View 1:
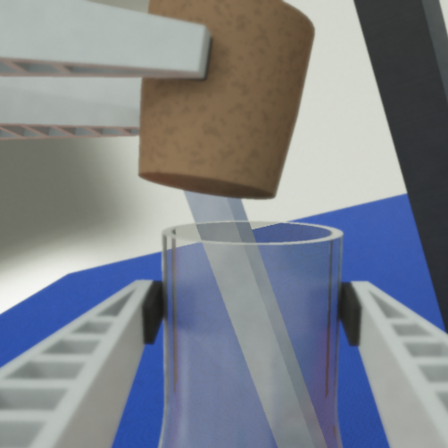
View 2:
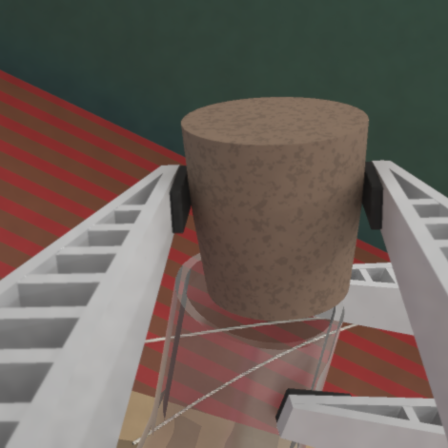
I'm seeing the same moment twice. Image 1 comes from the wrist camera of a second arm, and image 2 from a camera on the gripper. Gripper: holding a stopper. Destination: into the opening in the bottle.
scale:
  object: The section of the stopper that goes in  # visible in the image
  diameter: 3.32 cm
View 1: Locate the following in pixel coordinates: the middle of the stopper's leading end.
(207, 187)

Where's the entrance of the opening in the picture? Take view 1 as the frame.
(252, 231)

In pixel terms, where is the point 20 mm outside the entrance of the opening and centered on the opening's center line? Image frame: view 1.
(253, 134)

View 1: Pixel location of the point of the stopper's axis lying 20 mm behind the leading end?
(221, 92)

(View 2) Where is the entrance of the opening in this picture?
(260, 292)

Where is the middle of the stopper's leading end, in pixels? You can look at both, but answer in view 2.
(278, 283)

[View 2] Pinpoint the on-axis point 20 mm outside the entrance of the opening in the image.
(279, 214)

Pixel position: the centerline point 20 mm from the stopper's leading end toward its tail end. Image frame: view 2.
(276, 192)

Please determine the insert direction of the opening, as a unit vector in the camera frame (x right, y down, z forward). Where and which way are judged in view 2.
[-0.20, 0.90, 0.40]

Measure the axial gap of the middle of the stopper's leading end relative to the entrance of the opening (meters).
0.009

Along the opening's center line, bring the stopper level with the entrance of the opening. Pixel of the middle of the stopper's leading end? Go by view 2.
(269, 319)

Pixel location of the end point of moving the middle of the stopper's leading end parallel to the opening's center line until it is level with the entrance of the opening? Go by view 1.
(207, 230)

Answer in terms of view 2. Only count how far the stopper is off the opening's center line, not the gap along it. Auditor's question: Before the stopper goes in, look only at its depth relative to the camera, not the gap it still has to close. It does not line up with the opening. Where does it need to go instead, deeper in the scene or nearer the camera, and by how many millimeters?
Deeper in the scene, 9 mm

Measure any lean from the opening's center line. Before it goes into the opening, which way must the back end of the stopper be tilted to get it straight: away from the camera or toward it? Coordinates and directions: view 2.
The back end must be tilted 4° toward the camera.

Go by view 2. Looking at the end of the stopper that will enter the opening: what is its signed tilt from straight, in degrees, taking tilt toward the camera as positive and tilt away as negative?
4°
